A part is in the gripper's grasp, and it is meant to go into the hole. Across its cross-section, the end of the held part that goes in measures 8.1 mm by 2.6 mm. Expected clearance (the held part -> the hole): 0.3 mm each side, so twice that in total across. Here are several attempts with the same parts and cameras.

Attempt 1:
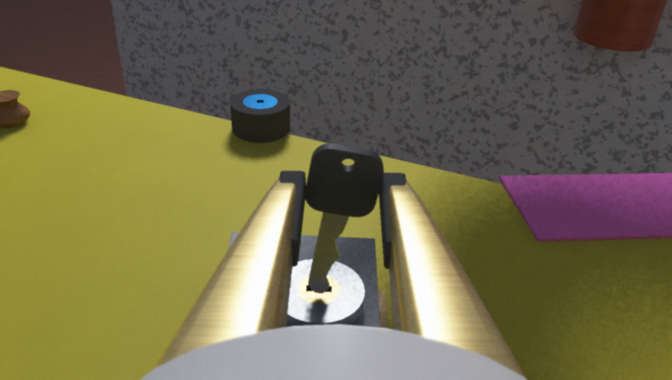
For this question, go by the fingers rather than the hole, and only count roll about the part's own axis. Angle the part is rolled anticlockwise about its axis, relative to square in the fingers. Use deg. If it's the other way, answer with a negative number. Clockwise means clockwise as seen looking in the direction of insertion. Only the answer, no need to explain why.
0

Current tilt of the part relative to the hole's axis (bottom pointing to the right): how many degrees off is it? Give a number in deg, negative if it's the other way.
-8

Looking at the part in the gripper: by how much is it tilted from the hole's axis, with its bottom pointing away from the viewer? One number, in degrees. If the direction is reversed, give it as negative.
-3

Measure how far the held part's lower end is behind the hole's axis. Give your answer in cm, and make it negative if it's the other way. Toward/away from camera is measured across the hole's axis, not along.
-0.33
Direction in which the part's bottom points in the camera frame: [-0.19, 0.85, 0.50]

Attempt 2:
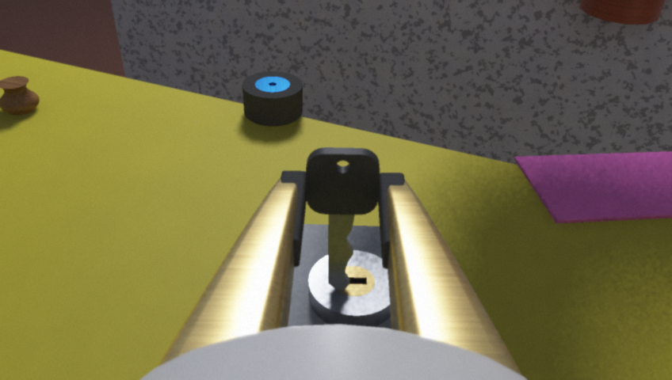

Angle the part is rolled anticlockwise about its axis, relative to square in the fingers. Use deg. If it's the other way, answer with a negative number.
0

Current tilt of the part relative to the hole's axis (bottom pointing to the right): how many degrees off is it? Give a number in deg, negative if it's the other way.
+2

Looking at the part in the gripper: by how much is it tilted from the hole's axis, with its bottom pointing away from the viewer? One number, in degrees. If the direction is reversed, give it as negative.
-2

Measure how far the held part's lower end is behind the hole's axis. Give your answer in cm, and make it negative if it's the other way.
-0.37
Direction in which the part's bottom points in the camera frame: [-0.01, 0.83, 0.56]

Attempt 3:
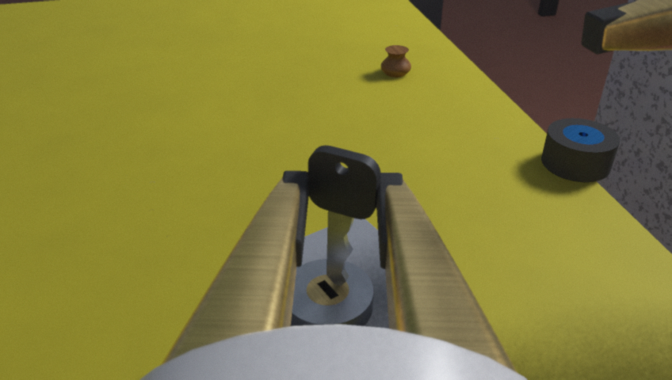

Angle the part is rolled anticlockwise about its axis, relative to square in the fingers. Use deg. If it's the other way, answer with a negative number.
-21

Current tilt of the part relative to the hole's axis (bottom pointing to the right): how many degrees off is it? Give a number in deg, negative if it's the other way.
-2

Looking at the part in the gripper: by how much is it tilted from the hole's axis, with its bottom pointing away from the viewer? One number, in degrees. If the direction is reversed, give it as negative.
+3

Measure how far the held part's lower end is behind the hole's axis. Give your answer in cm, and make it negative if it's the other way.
+0.22
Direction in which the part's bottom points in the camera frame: [-0.03, 0.79, 0.62]

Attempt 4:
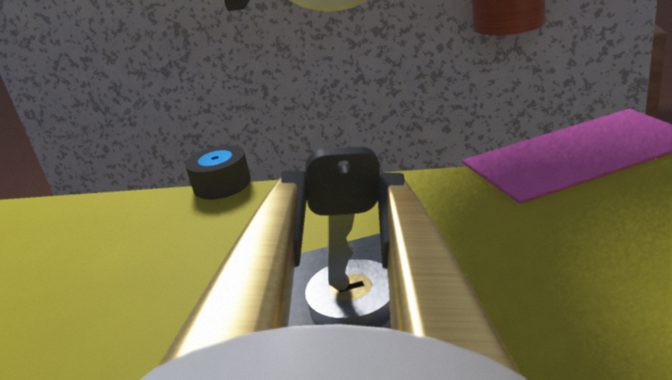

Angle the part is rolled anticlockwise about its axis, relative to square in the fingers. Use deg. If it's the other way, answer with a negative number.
+9

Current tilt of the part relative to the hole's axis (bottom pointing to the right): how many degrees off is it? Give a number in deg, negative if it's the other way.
-9

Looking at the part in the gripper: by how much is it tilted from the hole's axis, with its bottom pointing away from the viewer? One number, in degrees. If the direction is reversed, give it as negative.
+7

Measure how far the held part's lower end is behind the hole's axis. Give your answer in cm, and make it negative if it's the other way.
-0.01
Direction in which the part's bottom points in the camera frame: [-0.01, 0.83, 0.56]
